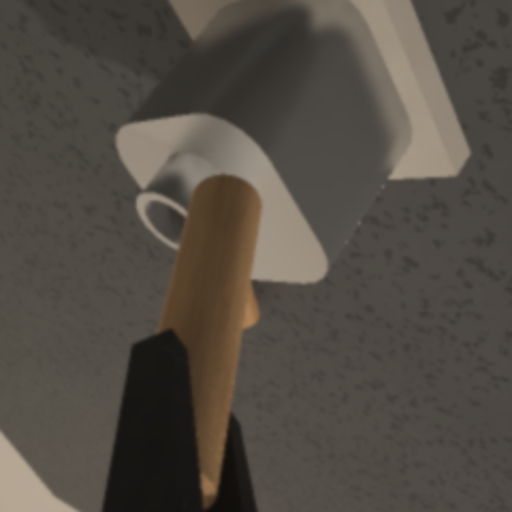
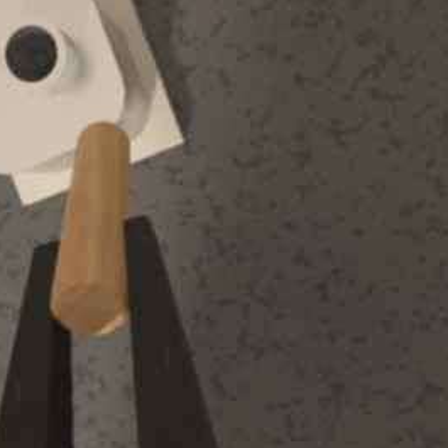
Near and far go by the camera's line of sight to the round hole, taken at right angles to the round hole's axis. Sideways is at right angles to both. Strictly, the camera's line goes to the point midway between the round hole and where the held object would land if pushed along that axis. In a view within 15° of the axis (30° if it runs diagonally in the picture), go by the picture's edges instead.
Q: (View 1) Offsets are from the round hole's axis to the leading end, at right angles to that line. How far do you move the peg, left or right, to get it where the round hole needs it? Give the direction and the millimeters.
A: 5.7 mm left
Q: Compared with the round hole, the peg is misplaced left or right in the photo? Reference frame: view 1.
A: Right
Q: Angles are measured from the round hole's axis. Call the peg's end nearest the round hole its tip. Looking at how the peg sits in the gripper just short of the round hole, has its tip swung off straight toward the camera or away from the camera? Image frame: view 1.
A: Its tip has swung 25° away from the camera.
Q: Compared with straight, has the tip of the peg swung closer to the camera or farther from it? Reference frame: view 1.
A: farther
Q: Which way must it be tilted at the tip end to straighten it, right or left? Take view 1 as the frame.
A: right
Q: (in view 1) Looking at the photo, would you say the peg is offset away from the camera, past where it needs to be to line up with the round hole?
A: No
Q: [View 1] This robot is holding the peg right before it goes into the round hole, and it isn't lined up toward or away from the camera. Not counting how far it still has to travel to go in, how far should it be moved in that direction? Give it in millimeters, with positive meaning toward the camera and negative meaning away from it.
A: -28.0 mm
